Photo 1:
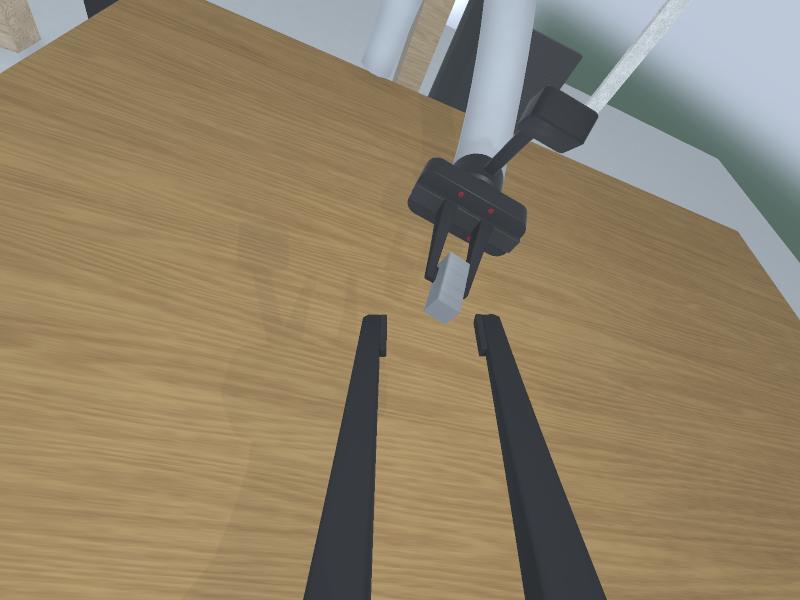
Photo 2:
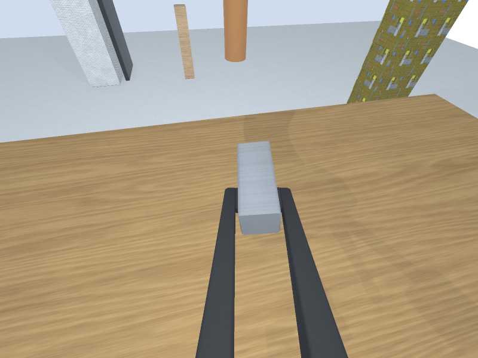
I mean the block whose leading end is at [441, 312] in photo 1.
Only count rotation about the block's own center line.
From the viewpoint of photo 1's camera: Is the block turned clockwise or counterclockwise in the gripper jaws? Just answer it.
clockwise
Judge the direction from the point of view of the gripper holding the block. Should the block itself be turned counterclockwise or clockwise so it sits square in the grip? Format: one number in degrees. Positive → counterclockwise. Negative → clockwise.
-6.0
